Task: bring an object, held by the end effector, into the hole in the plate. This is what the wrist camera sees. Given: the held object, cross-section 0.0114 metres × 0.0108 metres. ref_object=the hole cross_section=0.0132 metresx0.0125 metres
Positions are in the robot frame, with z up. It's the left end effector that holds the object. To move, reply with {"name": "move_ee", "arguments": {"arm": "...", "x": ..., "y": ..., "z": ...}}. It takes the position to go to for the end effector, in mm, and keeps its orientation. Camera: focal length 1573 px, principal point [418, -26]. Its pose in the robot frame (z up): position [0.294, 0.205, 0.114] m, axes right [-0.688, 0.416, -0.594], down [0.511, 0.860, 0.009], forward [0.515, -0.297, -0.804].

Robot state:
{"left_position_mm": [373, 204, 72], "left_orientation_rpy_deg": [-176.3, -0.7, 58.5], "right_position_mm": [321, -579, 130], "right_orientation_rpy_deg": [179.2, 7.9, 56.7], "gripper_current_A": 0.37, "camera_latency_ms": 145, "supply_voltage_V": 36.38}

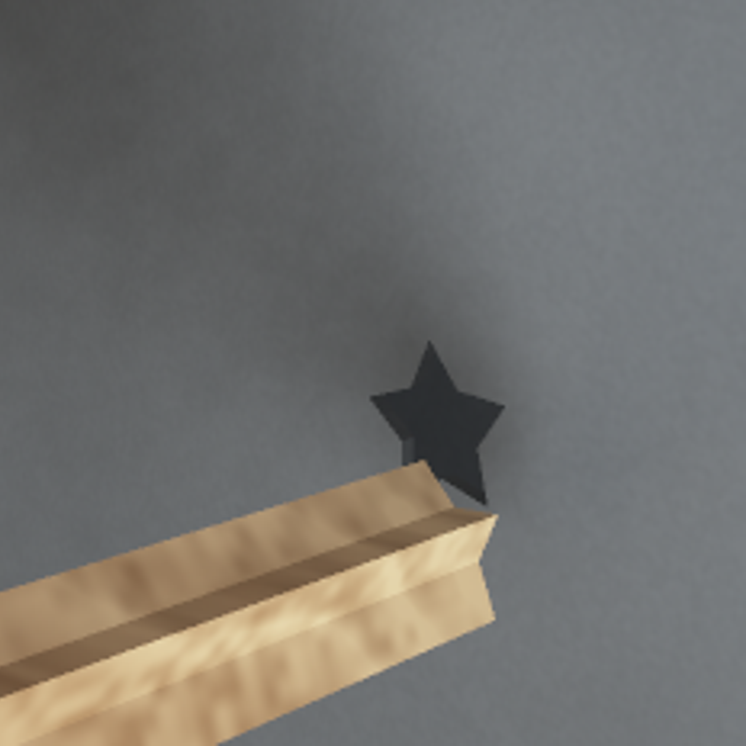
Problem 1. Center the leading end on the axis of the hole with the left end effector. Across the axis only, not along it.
{"name": "move_ee", "arguments": {"arm": "left", "x": 377, "y": 196, "z": 72}}
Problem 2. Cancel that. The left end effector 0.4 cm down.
{"name": "move_ee", "arguments": {"arm": "left", "x": 373, "y": 204, "z": 68}}
